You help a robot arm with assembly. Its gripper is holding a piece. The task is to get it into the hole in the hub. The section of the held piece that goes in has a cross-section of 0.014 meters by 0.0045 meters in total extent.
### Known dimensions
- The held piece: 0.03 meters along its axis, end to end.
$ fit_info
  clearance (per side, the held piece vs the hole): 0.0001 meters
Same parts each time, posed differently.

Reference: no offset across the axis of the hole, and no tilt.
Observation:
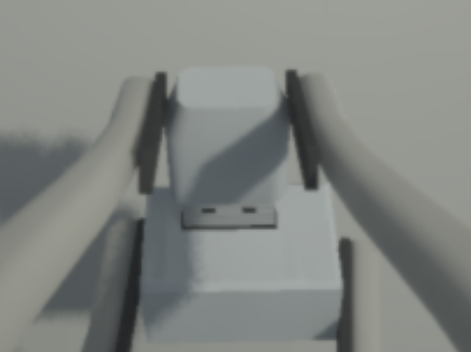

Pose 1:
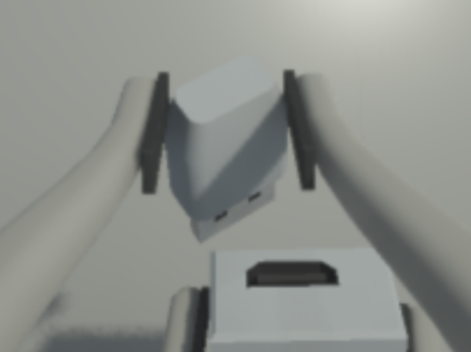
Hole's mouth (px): (291, 273)
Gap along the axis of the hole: 1.3 cm

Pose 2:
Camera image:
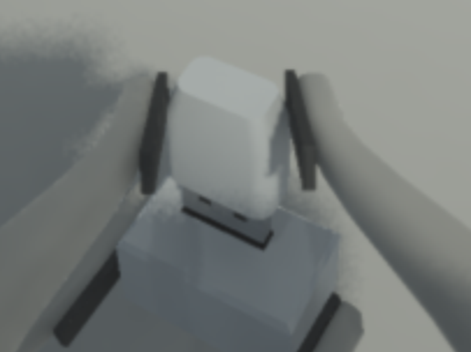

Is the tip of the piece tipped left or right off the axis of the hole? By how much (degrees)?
Left, 0.1°
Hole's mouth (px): (229, 217)
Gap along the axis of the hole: 0.1 cm

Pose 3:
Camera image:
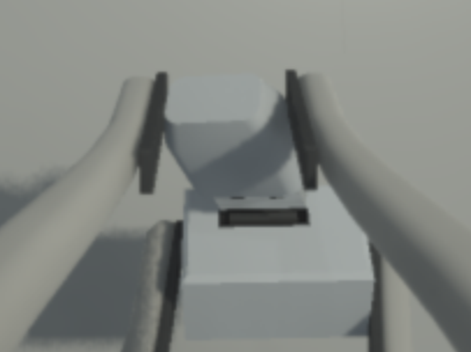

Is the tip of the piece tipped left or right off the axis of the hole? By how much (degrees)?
Right, 14.0°
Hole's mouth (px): (263, 212)
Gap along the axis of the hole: 0.6 cm

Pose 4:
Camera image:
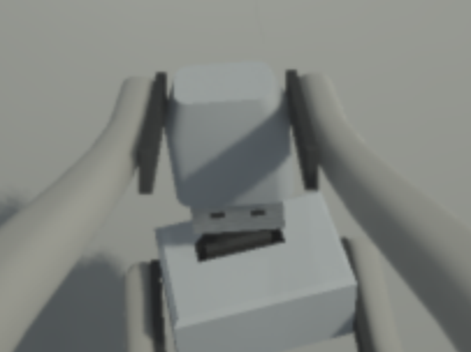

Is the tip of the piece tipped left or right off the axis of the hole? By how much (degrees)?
Right, 2.6°
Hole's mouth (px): (238, 238)
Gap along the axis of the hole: 1.2 cm

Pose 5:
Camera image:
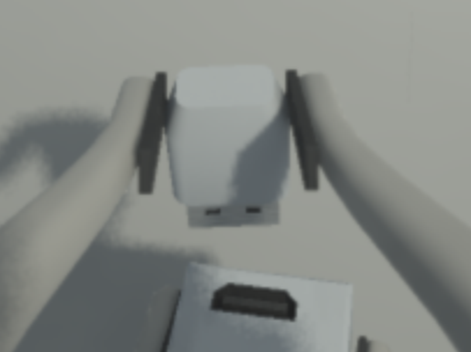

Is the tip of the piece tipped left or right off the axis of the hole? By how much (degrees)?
Left, 2.0°
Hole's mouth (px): (254, 300)
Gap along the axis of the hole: 2.5 cm

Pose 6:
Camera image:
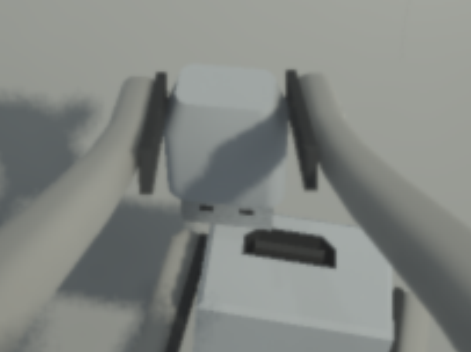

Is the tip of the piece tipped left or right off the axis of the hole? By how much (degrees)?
Right, 4.0°
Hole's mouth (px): (290, 246)
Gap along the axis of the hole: 0.6 cm

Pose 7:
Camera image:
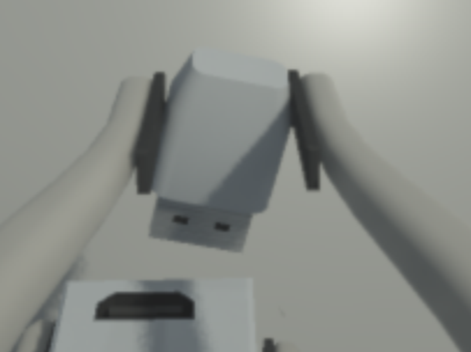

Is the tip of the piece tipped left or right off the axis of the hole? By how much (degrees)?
Left, 13.8°
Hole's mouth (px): (145, 305)
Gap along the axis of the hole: 1.1 cm
